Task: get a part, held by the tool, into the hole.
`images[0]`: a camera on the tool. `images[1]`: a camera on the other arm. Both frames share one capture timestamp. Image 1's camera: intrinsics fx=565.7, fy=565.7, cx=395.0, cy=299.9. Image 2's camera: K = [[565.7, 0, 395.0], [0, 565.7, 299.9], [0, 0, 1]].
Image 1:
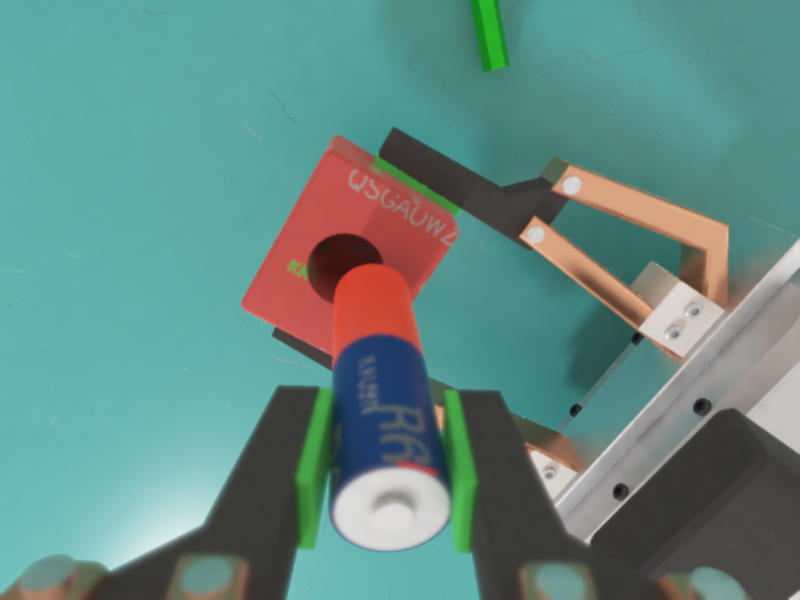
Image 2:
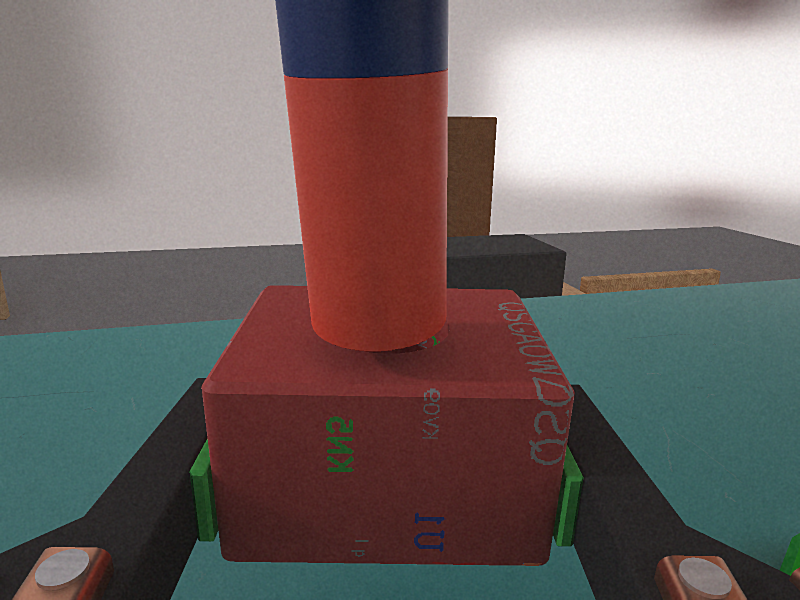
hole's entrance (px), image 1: (345, 270)
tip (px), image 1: (372, 297)
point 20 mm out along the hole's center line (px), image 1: (341, 302)
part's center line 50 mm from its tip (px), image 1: (385, 439)
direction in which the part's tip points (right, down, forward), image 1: [-0.08, -0.47, 0.88]
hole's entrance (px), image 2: (387, 325)
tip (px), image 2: (379, 318)
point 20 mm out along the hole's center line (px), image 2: (389, 195)
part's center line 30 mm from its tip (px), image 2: (366, 84)
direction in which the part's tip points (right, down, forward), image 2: [0.03, 0.90, 0.44]
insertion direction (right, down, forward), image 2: [-0.02, 0.93, 0.36]
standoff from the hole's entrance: 5 mm
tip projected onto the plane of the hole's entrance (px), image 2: (378, 349)
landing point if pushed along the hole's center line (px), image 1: (372, 290)
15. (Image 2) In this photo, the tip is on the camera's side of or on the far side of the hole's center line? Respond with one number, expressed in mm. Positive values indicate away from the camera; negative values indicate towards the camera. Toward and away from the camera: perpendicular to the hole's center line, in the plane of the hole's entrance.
-8
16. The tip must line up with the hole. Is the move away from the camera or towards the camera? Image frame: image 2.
away
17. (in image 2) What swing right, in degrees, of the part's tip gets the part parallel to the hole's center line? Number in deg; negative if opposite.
-3
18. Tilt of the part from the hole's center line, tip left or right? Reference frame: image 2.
right
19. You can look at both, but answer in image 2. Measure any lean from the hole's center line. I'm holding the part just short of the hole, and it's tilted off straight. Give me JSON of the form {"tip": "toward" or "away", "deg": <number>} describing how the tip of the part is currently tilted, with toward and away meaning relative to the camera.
{"tip": "away", "deg": 5}
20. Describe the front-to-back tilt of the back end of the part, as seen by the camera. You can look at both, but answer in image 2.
Leaning toward the camera
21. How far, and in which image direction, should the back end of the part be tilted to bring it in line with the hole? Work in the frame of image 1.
3° to the left
